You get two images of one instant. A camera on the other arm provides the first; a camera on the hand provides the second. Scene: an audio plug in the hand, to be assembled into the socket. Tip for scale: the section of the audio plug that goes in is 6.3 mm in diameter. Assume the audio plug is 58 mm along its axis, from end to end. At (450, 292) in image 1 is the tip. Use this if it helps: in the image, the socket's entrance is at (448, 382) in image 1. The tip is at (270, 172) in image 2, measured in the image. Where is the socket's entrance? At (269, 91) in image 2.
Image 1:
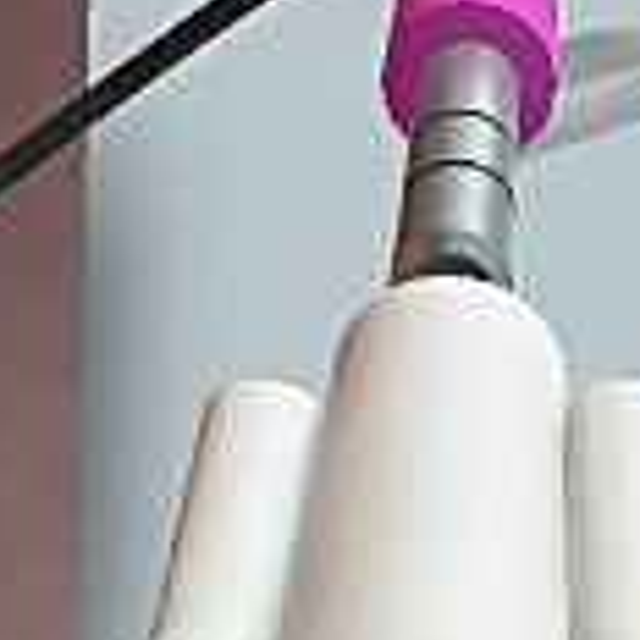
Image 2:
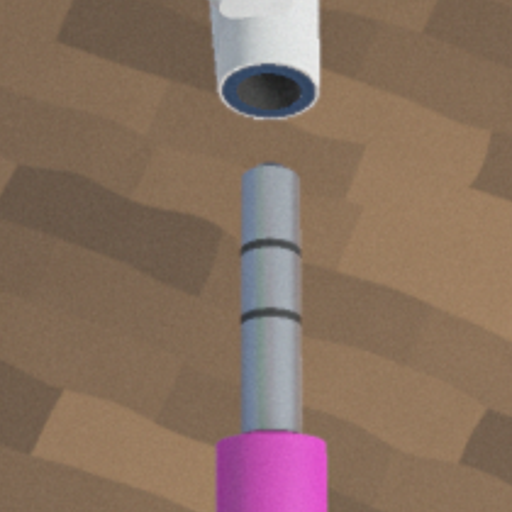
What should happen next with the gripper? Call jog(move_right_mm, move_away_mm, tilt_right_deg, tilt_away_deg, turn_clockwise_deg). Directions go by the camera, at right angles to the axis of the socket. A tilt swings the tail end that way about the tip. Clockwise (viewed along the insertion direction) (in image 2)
jog(-0.1, -0.3, 0, 0, 0)
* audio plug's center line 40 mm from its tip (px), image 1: (473, 31)
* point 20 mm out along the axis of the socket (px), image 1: (462, 210)
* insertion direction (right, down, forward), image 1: [0.00, 0.41, -0.91]
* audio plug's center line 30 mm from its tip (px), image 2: (271, 445)
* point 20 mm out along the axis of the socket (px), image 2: (269, 264)
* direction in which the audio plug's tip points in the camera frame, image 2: [-0.01, -0.98, 0.20]
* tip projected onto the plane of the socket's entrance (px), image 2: (270, 93)
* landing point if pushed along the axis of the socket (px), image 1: (442, 380)
